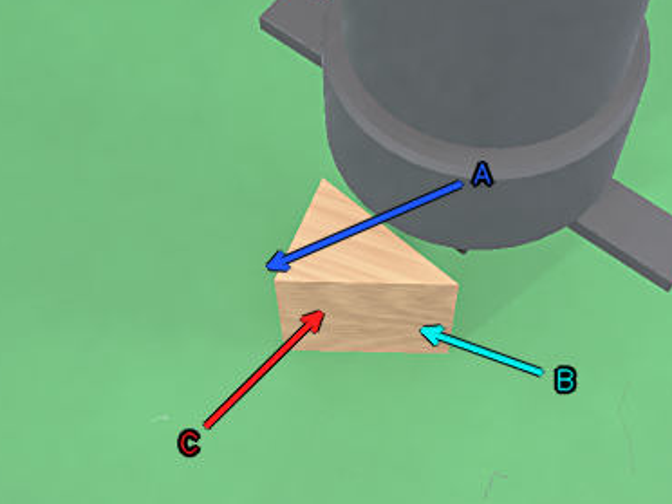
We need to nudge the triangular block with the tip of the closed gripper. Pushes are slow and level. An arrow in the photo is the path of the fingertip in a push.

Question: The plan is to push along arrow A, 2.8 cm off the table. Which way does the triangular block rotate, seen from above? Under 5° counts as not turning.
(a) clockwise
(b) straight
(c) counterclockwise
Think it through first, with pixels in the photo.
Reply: The push goes from (459, 184) to (270, 266).
In the photo, it goes mostly left.
The center of mass is at (352, 285). Projected to the push's height, it's at (352, 275).
The push's line passes above the center of mass.
Pushing left, above the center of mass, turns it counterclockwise.
Answer: c
